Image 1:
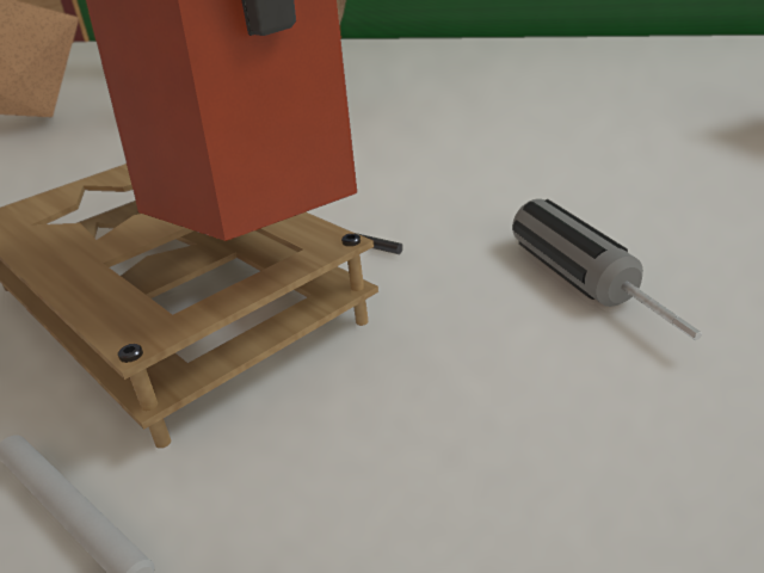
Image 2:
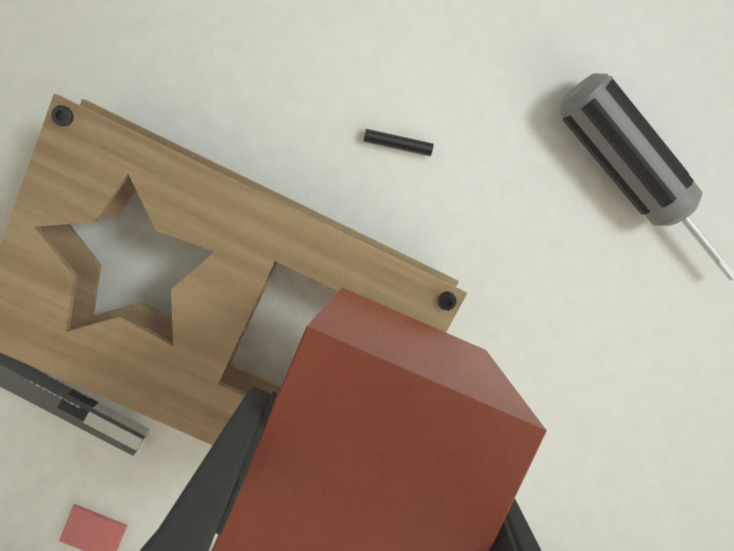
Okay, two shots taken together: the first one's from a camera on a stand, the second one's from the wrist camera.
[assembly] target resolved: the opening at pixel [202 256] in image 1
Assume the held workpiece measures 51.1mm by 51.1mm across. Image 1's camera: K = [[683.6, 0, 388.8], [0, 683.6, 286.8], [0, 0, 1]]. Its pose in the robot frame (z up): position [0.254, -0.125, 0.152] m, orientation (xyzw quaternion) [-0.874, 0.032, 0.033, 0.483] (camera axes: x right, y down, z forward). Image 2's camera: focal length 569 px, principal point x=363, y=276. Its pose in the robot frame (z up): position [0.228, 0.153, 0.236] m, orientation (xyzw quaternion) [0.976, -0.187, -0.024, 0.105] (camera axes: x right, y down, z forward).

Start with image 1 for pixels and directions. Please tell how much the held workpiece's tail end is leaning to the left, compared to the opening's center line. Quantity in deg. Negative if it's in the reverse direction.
-3
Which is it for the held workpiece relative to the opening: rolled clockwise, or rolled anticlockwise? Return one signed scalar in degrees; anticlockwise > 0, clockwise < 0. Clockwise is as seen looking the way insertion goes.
+3
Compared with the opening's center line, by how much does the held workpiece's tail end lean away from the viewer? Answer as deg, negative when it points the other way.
+8
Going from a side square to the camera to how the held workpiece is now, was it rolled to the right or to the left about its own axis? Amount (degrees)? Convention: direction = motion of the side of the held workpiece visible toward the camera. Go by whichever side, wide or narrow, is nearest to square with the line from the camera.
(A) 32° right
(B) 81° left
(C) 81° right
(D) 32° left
A
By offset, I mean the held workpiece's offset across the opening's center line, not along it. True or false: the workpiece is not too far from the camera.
True
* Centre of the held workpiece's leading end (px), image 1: x=247, y=203
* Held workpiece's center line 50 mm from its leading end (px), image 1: x=219, y=42
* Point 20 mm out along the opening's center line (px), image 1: x=188, y=206
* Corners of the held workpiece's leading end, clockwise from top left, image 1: x=138, y=213, x=264, y=175, x=357, y=193, x=225, y=241
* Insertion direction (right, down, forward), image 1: [0.09, 0.84, 0.53]
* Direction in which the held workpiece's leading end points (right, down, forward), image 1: [0.09, 0.91, 0.41]
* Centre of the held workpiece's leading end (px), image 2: x=382, y=388
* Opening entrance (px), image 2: x=310, y=353
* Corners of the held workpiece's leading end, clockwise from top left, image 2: x=342, y=287, x=485, y=349, x=422, y=487, x=283, y=425
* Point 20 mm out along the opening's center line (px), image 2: x=304, y=374
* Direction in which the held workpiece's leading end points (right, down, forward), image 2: [0.06, -0.08, 1.00]
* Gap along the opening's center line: 24.6 mm
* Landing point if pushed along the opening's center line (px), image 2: x=381, y=361
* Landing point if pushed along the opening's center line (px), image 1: x=261, y=268
